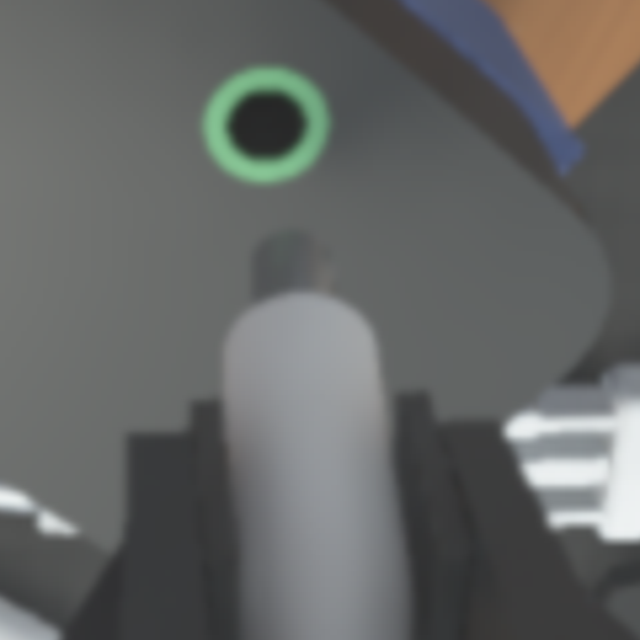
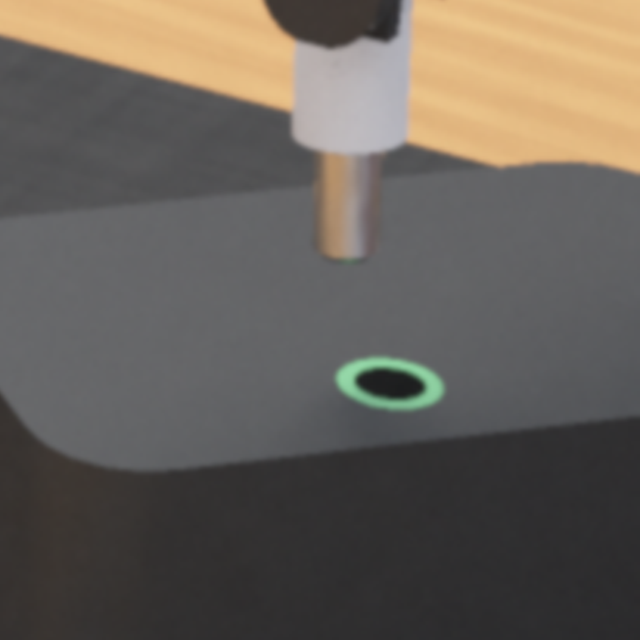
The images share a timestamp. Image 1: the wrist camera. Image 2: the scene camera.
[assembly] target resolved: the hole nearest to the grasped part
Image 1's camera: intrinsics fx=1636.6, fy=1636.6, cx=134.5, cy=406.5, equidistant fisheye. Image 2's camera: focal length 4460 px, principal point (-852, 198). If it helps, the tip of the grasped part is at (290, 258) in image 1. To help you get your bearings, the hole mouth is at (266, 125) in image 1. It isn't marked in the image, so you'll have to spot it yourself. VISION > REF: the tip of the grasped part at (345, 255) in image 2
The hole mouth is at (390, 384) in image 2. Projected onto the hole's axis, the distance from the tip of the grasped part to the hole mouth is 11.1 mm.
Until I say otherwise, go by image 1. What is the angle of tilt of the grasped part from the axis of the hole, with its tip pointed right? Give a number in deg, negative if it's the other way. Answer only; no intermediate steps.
3
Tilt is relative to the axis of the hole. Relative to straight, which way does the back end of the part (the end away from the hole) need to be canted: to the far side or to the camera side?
Camera side
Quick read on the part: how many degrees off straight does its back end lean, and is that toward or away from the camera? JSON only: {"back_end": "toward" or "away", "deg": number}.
{"back_end": "away", "deg": 5}
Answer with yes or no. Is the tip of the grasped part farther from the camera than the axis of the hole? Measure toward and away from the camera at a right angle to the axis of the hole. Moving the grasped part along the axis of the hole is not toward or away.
yes
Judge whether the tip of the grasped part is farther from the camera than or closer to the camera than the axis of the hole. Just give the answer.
farther
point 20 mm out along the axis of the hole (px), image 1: (294, 255)
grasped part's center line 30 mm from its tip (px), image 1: (319, 571)
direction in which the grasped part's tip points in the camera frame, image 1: [0.02, -0.62, 0.78]
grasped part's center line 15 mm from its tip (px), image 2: (351, 89)
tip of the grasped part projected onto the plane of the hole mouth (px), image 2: (332, 370)
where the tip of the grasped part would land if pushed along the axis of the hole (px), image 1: (275, 186)
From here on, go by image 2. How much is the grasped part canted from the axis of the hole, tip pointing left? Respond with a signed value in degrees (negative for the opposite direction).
-4
